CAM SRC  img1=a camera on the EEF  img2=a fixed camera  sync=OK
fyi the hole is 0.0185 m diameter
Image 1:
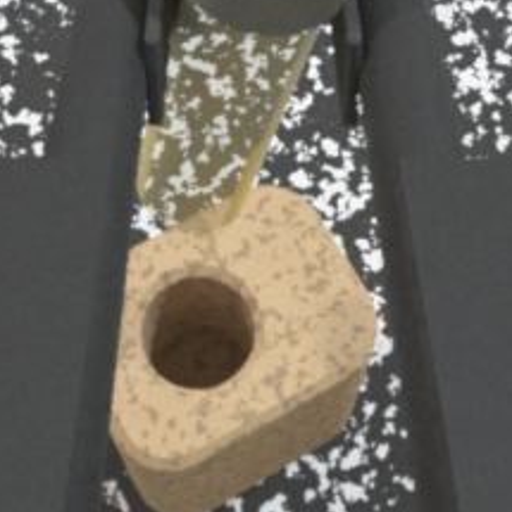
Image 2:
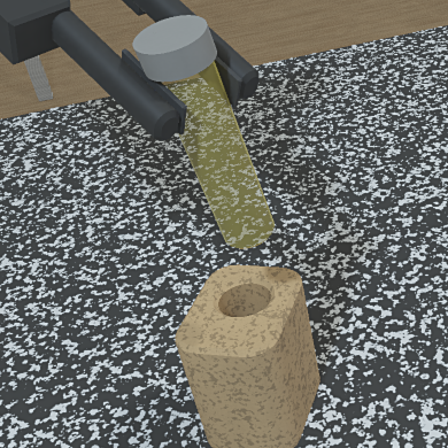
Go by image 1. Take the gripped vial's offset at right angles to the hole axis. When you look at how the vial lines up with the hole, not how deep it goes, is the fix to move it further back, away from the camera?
No
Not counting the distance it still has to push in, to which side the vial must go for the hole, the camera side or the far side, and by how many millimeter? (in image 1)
To the camera side, 12.0 mm.
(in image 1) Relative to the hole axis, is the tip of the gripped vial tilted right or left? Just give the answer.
left
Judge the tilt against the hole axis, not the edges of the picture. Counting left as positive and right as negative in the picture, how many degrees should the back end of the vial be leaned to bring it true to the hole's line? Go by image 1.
9°
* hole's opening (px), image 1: (197, 329)
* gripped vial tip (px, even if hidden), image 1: (192, 181)
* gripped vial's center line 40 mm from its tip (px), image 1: (233, 50)
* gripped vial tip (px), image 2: (250, 232)
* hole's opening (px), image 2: (243, 296)
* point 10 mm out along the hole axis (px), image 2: (238, 274)
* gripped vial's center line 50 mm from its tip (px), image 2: (195, 97)
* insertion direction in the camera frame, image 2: [0.07, 0.79, 0.61]
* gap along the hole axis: 32.2 mm
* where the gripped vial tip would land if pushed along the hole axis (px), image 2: (267, 309)
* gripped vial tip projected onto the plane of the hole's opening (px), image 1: (198, 257)
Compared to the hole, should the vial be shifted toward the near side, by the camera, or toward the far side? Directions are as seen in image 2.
Toward the far side, 10.0 mm.
